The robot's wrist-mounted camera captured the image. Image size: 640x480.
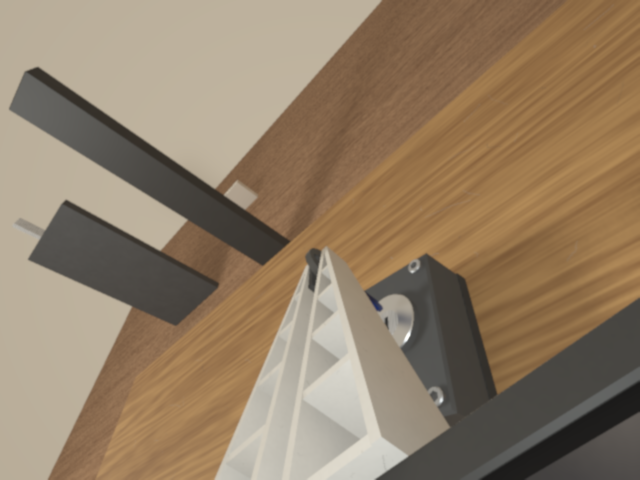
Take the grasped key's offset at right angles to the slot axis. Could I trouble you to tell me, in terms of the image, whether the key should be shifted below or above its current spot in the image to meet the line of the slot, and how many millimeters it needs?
Below, 4.4 mm

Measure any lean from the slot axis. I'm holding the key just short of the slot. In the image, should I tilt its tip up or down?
Up

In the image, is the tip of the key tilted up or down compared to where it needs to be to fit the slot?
down

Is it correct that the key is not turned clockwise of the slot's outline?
Yes

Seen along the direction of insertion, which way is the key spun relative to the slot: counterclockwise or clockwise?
It's spun counterclockwise.

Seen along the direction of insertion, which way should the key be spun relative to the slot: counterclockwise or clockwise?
It should be spun clockwise.

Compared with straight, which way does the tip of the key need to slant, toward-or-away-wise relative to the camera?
Away from the camera

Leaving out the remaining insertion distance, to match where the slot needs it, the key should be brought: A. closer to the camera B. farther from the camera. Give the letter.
A

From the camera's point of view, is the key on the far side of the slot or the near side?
The far side
